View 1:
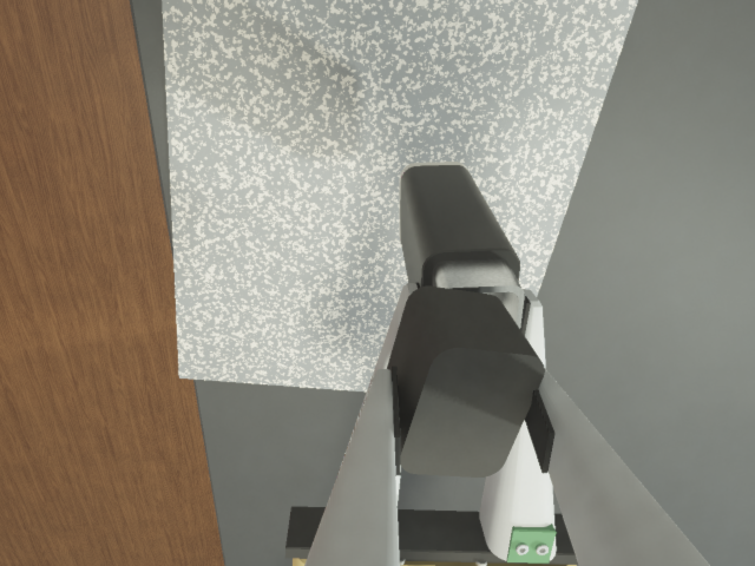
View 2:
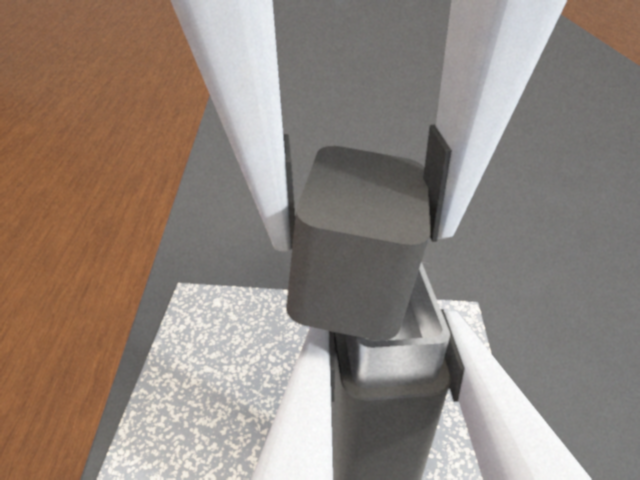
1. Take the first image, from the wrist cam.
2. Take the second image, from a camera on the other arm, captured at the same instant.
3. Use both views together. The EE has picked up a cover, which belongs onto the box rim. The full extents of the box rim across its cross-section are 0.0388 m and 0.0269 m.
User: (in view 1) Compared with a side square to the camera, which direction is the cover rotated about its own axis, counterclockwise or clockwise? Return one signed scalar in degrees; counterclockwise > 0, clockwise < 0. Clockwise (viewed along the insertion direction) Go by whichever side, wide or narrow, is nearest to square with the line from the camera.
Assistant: -35
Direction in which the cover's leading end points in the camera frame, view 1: [-0.15, -0.48, 0.87]
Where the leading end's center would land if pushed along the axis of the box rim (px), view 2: (347,296)
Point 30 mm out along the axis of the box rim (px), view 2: (403,216)
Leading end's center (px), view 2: (348,280)

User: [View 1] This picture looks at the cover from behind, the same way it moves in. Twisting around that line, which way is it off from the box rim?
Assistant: Clockwise.

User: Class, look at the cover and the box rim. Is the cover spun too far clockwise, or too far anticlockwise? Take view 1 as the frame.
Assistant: clockwise
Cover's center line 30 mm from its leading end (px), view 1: (468,412)

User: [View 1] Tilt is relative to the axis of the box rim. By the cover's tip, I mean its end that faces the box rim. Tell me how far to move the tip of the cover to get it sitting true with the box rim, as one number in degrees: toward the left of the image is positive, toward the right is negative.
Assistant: -6°

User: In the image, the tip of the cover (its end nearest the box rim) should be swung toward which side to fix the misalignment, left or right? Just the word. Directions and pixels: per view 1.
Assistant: right
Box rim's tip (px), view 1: (479,337)

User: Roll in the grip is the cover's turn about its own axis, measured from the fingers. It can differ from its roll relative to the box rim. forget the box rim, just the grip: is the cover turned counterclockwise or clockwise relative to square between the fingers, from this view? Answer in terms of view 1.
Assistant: clockwise

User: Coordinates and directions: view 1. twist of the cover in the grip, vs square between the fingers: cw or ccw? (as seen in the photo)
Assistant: cw
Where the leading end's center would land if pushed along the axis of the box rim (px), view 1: (438,336)
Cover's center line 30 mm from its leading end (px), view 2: (366,195)
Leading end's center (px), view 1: (441,348)

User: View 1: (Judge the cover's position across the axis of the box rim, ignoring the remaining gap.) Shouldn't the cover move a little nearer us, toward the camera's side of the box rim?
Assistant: No
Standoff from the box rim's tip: 6.8 mm
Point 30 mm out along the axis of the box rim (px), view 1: (500,398)
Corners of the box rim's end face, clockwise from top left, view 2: (340,258), (418,254), (453,342), (358,348)
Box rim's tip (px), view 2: (391,296)

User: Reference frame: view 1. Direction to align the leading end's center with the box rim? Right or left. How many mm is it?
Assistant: Right, 12.8 mm

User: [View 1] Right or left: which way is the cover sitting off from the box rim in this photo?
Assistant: left
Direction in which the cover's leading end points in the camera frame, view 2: [-0.12, 0.80, 0.59]

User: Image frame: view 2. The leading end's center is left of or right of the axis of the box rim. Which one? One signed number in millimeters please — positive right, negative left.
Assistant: -13.4

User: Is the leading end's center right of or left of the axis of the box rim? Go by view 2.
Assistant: Left
